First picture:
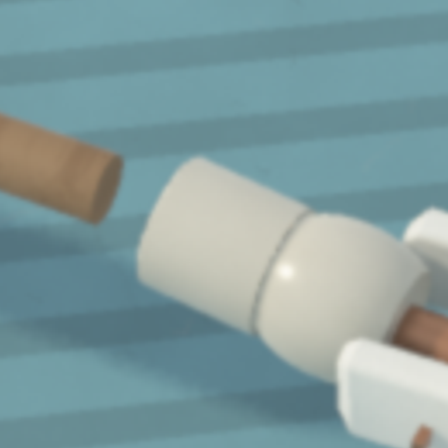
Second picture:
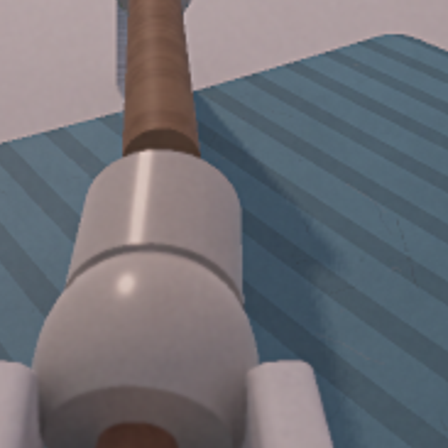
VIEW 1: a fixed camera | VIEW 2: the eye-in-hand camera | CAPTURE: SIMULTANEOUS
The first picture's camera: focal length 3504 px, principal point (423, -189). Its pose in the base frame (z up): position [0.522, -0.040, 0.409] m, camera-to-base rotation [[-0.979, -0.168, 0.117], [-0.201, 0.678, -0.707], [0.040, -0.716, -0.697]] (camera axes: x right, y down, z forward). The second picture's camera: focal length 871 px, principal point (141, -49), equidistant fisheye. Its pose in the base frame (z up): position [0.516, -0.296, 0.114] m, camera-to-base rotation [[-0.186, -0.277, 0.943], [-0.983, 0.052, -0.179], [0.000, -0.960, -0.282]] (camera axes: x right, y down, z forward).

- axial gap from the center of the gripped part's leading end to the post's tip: 8.9 mm
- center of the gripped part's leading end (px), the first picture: (170, 219)
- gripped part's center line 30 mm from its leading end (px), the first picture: (379, 317)
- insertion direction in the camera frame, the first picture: [-0.92, -0.29, 0.25]
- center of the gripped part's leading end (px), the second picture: (162, 214)
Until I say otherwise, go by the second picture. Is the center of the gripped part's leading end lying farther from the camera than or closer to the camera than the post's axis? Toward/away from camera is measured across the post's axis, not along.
farther
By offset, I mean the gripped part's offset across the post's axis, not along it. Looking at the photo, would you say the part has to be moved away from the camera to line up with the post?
No
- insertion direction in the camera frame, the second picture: [0.00, -0.28, 0.96]
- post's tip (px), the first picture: (107, 189)
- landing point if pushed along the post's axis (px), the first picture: (107, 197)
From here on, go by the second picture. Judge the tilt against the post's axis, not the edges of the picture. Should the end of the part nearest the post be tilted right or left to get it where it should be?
left
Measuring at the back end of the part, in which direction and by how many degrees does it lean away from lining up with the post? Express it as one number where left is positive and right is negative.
+5°
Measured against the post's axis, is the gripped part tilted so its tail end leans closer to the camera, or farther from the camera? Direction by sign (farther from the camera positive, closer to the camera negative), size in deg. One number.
+3
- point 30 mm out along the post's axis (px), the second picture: (167, 326)
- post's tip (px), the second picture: (161, 162)
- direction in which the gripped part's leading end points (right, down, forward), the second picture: [0.08, -0.33, 0.94]
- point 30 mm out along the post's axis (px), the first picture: (322, 265)
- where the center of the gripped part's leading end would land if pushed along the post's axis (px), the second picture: (161, 173)
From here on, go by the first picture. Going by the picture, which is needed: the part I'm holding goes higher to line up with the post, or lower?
higher
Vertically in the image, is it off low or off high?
Low
